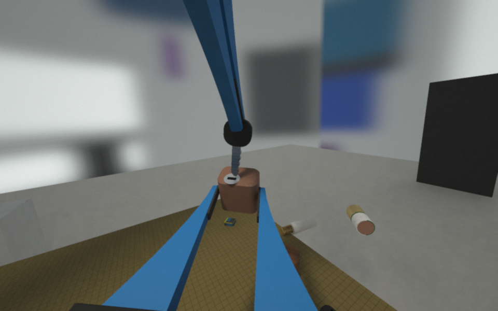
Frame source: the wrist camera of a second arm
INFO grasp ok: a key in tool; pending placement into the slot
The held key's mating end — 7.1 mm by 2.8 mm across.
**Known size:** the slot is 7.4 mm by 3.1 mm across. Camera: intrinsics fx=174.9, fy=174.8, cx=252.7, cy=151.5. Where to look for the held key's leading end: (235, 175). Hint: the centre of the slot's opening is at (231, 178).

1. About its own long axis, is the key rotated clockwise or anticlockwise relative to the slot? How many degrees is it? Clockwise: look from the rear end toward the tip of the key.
Hard to tell from this view: probably between 4° clockwise and 37° anticlockwise. I'd look again from closer, or from another side.
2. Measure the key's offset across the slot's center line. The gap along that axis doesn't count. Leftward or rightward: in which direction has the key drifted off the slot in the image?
Rightward
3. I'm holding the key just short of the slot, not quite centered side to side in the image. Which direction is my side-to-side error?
Rightward.
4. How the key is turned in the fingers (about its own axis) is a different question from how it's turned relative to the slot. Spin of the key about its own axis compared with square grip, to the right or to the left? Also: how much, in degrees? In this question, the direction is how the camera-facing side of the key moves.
Can't tell exactly from this view: probably between 23° left and 18° right. I'd look again from closer, or from another side.
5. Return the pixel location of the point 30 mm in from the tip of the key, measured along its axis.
(237, 140)
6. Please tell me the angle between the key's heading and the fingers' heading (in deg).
15°
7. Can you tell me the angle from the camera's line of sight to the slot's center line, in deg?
49°
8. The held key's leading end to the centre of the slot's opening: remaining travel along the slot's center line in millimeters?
4 mm
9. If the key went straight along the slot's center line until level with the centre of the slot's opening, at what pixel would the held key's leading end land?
(236, 178)
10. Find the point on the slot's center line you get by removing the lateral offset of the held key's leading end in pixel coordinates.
(231, 175)
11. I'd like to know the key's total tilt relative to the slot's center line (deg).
10°
